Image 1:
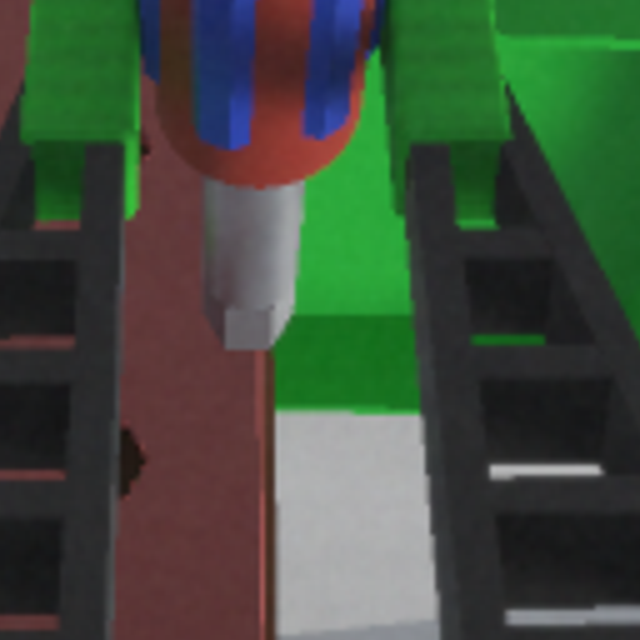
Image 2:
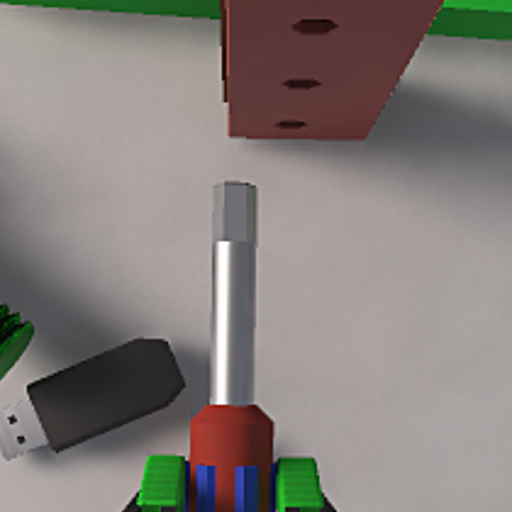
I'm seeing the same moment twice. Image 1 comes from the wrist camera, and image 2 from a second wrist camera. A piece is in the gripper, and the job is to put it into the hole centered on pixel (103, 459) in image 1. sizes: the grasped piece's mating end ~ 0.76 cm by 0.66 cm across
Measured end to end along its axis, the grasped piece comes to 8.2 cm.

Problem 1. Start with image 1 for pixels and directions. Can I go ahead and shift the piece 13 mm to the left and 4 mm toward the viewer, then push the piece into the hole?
Yes. It's already straight, so go ahead.
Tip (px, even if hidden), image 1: [247, 313]
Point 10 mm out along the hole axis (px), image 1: [99, 422]
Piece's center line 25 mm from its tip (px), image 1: [253, 187]
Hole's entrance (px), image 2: [314, 27]
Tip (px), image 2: [235, 185]
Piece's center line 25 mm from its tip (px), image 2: [233, 331]
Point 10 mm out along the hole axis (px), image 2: [313, 88]
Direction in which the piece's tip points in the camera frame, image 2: [0.01, -1.00, -0.05]
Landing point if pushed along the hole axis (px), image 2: [237, 34]
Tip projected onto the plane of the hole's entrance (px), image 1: [242, 417]
